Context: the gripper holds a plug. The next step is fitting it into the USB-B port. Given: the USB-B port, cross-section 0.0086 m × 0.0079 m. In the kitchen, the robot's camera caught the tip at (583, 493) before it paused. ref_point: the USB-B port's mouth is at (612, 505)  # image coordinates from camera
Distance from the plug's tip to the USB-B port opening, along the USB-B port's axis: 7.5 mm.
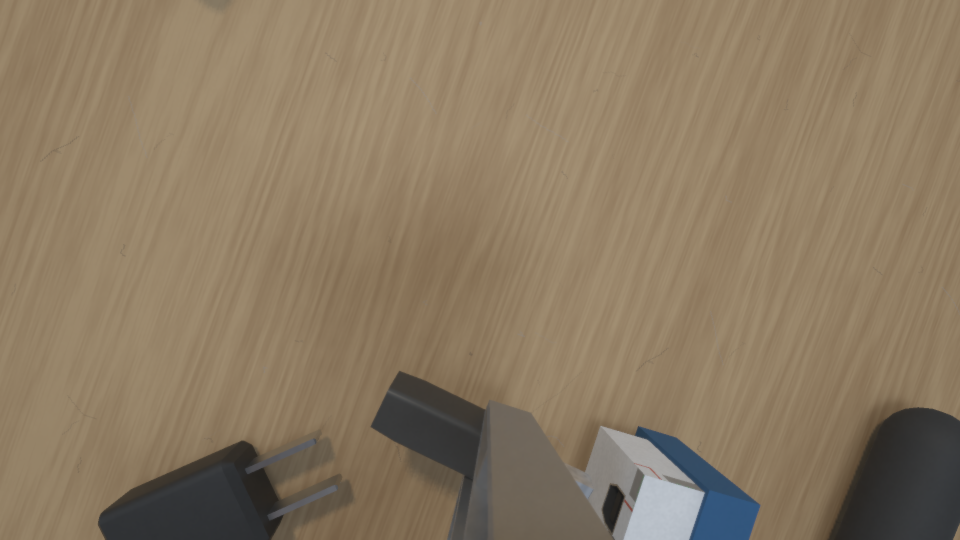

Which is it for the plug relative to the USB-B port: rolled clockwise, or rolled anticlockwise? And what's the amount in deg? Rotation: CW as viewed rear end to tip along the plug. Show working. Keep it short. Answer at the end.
Across its tip, its midline runs from (574, 507) to (592, 479)
Matched to the USB-B port, that would run from (575, 509) to (591, 477)
So it's rolled about 12° clockwise
=> 12 degrees clockwise

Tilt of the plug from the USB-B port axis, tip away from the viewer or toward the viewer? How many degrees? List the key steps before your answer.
If it were straight, the plug would be seen about 68° from end-on
It's seen about 69° from end-on
Its rear end leans 69 - 68 = 1° away from the viewer, so its tip points toward the viewer
=> 1 degree toward

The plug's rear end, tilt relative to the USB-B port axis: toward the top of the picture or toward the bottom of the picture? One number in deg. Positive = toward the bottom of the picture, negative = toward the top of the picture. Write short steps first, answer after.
Tip at (583, 493)
30 mm back along its center line: (461, 434)
If it were straight, that would be at (454, 456)
The difference has a component of 23.2 px toward the top of the picture
At about 4.86 px/mm, that's 23.2 / 4.86 = 4.8 mm
Its rear end leans asin(4.8 / 30) = 9° that way, so its tip points toward the bottom of the picture
=> -9

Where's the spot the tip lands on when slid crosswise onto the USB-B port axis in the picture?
(581, 497)

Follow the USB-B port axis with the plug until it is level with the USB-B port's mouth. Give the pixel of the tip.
(614, 502)
